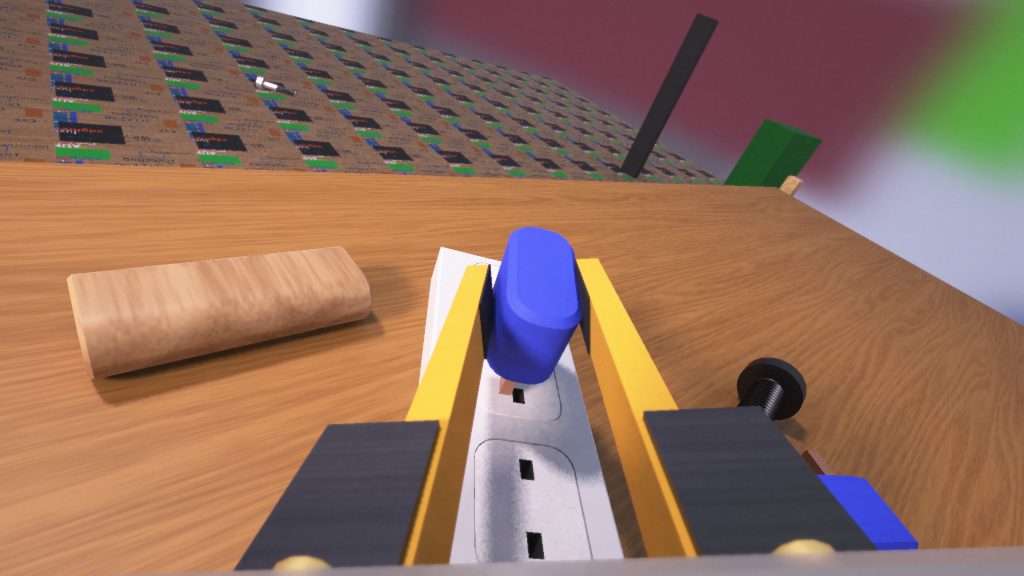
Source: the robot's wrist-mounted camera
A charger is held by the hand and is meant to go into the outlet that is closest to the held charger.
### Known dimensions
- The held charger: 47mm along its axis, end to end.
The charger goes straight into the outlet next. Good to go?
Not yet. Swing the charger's top 7° to the far side, pivoting on its bottom. Roll it 4° counterclockwise, as seen from its top. Move the charger 4.9 mm right and 2.6 mm to the far side. Then push it straight in.

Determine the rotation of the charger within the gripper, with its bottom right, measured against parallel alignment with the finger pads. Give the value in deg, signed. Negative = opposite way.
-19

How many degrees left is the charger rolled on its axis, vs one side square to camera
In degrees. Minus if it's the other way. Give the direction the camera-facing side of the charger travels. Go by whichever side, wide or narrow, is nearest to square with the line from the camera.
-16

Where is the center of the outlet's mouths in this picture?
(515,372)

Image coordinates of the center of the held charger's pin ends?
(505,363)

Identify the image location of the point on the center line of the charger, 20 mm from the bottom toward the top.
(521,326)

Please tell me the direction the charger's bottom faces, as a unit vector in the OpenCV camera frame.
[-0.27, 0.72, 0.63]

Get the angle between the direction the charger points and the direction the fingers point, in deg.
70

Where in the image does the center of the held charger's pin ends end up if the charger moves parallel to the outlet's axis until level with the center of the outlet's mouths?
(501,371)

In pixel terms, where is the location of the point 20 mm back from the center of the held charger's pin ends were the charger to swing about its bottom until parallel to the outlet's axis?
(524,322)
